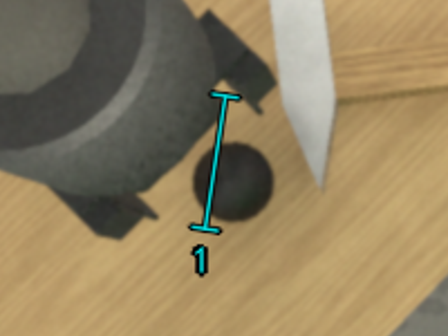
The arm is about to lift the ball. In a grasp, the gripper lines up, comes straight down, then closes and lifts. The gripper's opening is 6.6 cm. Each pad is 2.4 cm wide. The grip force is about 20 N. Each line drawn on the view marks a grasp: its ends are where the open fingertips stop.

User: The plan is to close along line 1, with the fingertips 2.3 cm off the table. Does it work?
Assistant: Yes
